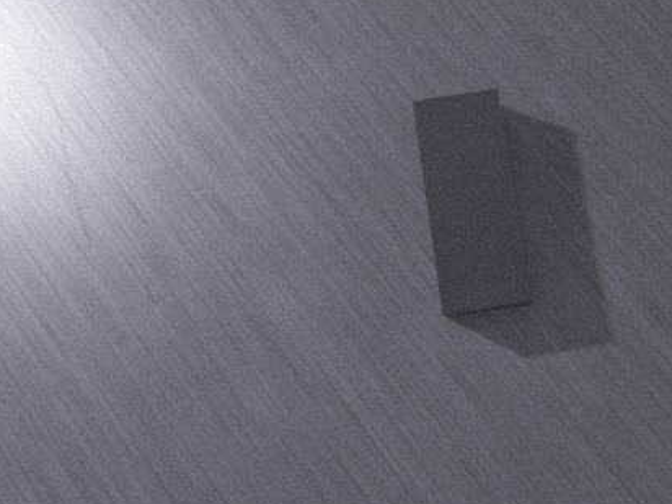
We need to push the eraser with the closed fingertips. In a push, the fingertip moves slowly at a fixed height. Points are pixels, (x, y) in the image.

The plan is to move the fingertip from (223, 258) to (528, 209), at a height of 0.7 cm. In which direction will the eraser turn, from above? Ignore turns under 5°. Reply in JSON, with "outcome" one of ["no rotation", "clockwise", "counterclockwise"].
{"outcome": "counterclockwise"}
